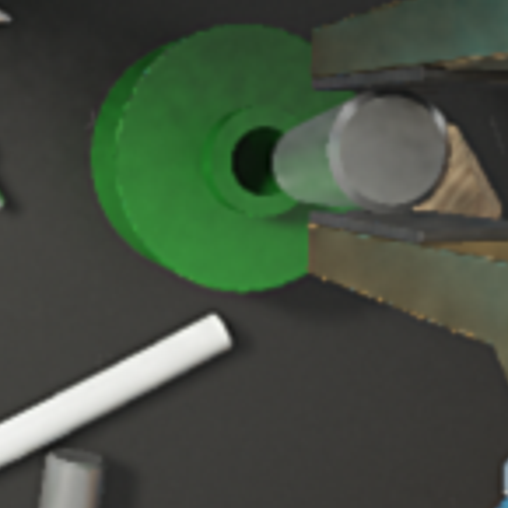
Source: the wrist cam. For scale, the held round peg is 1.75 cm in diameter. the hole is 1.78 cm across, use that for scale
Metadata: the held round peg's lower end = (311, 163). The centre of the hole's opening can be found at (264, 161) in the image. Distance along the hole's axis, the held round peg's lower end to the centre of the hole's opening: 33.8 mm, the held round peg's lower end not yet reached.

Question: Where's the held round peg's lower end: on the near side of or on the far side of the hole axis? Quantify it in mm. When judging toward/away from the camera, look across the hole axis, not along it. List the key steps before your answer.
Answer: Tip at (311, 163), hole at (264, 161)
Gap along the axis ≈ 33.8 mm
Pushed straight in, it lands at (264, 161)
Its miss has a component of 0.1 px to the far side
Scale that way ≈ 3.76 px/mm
Offset = 0.1 / 3.76 = 0.0 mm
Answer: 0.0 mm
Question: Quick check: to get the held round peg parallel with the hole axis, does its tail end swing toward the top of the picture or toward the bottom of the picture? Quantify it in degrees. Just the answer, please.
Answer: down, 1 degree
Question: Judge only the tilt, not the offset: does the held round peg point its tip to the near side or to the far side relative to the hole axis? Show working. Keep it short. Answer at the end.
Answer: If it were straight, the held round peg would be seen about 21° from end-on
It's seen about 7° from end-on
Its tail end leans 21 - 7 = 14° to the near side, so its tip points to the far side
Answer: far side
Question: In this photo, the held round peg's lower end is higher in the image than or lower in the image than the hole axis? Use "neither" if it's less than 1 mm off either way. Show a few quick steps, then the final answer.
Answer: Tip at (311, 163), hole at (264, 161)
Gap along the axis ≈ 33.8 mm
Pushed straight in, it lands at (264, 161)
Its miss has a component of 0.5 px toward the top of the picture
Scale that way ≈ 3.98 px/mm
Offset = 0.5 / 3.98 = 0.1 mm
Answer: neither
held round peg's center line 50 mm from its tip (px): (346, 157)
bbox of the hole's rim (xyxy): [230, 126, 297, 196]
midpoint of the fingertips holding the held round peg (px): (371, 151)
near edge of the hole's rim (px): (230, 159)
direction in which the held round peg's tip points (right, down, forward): [0.06, 0.04, 1.00]
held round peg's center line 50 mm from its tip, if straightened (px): (411, 168)
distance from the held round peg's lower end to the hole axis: 0.1 mm
